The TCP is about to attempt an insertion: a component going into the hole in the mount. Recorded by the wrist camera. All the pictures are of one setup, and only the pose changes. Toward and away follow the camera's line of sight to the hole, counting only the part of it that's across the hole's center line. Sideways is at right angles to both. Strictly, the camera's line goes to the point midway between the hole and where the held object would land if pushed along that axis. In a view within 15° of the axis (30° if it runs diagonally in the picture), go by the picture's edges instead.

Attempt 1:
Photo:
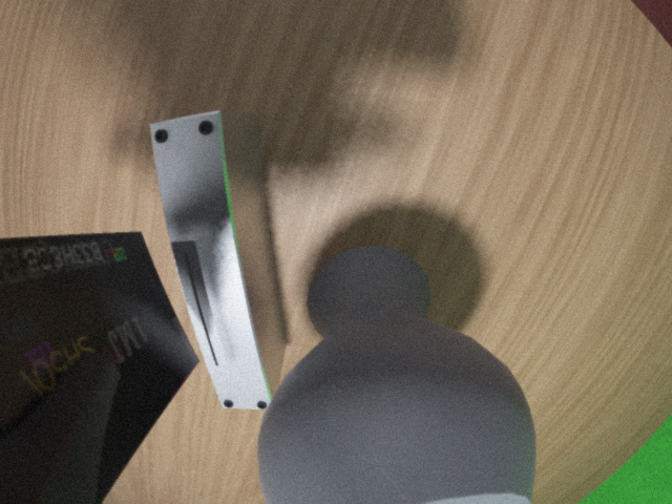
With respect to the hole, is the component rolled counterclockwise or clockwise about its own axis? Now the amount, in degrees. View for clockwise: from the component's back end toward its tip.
counterclockwise, 18°

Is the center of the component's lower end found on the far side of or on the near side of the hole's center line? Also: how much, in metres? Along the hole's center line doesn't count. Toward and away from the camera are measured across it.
near side, 0.003 m

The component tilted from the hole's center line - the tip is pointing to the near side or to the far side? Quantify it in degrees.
far side, 17°

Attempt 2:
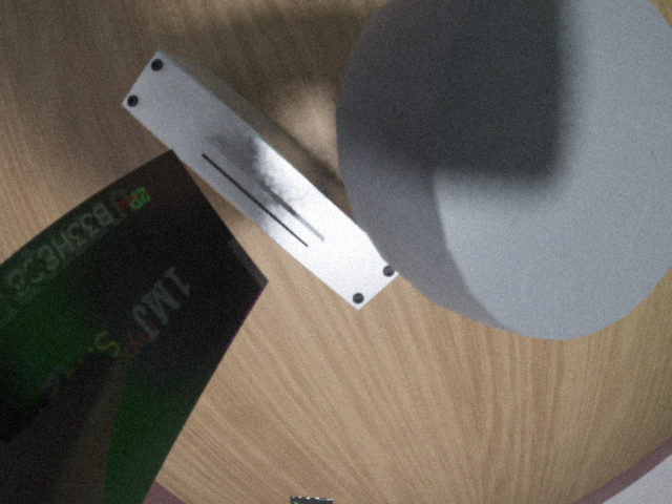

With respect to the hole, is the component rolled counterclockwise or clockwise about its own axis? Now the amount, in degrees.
clockwise, 16°

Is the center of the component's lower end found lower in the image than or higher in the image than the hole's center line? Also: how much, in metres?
0.000 m

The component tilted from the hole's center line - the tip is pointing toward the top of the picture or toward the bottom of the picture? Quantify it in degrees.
up, 12°

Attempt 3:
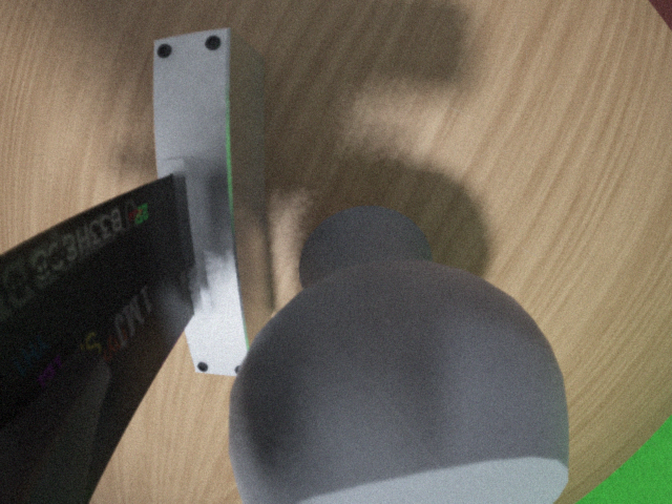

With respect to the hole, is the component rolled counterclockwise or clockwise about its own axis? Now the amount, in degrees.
0°

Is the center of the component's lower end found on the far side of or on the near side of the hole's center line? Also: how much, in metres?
0.000 m

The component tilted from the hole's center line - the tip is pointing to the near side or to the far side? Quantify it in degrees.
0°
